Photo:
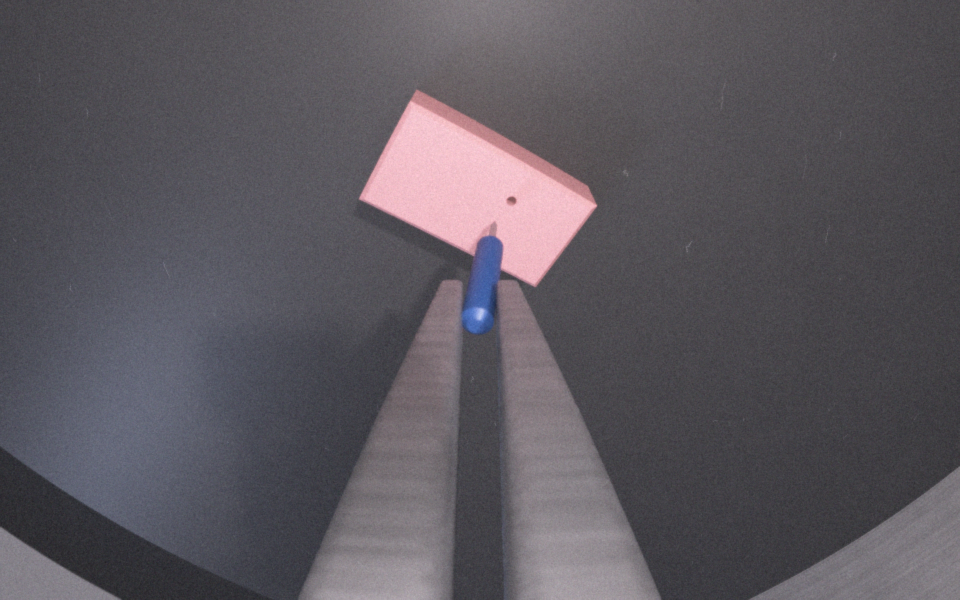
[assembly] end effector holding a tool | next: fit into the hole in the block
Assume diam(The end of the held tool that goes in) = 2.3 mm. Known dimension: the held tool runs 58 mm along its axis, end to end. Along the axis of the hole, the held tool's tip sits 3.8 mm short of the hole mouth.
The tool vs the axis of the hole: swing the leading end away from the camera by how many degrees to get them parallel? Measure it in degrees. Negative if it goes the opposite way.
-1
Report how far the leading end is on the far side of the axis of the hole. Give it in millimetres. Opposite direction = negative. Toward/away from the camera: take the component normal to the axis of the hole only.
5.2
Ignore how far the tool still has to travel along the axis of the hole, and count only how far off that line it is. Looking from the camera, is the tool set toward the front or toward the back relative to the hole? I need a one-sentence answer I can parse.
It is set toward the back.
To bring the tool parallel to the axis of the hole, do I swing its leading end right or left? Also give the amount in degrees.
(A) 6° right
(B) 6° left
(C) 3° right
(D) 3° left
B
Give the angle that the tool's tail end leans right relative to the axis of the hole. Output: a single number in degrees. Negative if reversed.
-6
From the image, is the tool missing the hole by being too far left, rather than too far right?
Yes
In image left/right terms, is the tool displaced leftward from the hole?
Yes
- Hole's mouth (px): (511, 200)
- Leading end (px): (494, 221)
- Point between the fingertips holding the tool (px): (479, 299)
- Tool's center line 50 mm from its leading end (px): (479, 307)
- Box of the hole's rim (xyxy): [506, 196, 516, 205]
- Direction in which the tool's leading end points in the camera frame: [0.10, -0.56, 0.82]
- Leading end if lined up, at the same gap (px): (512, 205)
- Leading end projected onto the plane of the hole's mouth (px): (494, 216)
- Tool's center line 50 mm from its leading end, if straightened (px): (499, 308)
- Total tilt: 6°
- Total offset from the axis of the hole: 8.1 mm
